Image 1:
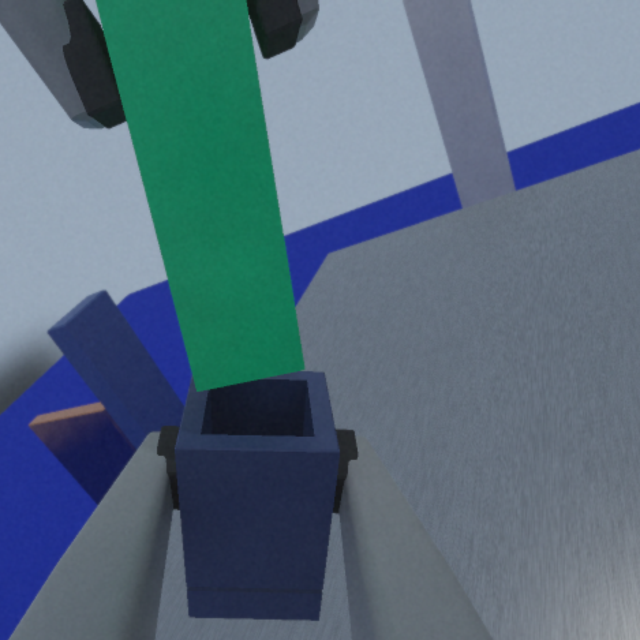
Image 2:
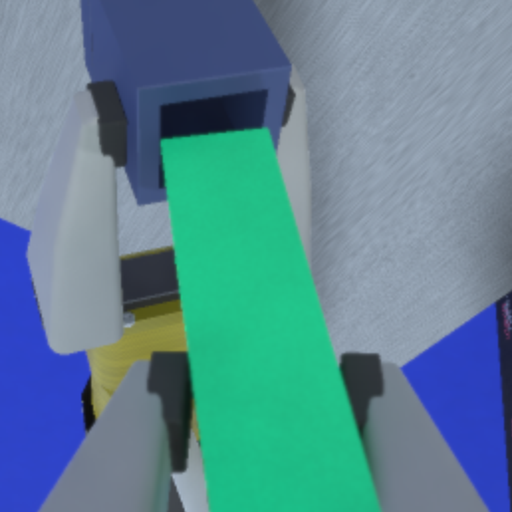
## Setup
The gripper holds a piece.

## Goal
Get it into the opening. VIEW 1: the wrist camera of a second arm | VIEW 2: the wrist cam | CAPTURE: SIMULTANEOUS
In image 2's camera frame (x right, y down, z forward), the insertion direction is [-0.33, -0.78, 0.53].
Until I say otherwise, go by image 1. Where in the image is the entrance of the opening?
(258, 405)

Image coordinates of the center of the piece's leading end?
(247, 361)

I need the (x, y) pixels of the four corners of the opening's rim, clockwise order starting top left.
(210, 378), (307, 380), (314, 436), (200, 434)

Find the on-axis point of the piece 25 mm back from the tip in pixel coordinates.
(223, 247)

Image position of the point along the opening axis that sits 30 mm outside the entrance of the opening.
(260, 279)

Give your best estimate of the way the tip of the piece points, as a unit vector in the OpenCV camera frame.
[0.19, 0.88, 0.43]

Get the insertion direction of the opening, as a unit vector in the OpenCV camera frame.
[-0.01, 0.84, 0.54]

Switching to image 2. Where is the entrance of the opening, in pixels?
(211, 140)

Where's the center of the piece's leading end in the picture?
(217, 177)

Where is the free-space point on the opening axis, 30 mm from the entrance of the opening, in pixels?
(257, 237)

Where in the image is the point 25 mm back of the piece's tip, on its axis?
(233, 256)

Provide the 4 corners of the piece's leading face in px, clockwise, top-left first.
(160, 139), (268, 127), (268, 210), (170, 222)

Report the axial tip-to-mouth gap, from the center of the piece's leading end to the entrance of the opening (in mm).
11.3

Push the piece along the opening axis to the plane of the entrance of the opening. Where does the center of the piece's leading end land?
(201, 142)

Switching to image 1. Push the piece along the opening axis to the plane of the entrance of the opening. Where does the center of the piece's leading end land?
(247, 405)

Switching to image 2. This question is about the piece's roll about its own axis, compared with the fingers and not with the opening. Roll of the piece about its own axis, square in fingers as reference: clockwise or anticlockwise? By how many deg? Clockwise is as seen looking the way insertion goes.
0.6° anticlockwise

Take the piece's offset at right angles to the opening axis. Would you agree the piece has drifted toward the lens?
Yes

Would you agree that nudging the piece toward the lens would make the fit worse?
Yes

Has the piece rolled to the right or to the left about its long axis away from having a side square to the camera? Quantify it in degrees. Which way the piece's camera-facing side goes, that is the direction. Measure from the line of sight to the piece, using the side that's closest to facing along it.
6.4° right

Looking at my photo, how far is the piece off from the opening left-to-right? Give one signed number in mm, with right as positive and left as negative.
-2.3 mm

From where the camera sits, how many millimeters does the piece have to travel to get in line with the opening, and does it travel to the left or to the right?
2.3 mm, to the right

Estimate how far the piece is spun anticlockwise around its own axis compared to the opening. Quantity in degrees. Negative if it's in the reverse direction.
5.5

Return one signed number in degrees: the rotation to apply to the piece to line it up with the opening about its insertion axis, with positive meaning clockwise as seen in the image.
5.5

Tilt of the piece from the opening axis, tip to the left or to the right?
Right

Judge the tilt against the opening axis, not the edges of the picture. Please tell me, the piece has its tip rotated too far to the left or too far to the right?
Too far to the right.

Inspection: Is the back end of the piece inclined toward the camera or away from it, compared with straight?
The back end is inclined 10.7° toward the camera.

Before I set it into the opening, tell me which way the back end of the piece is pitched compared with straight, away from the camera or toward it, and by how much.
Toward the camera by 10.7°

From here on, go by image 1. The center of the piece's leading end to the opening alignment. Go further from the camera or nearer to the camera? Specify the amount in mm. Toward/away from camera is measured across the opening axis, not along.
0.1 mm further
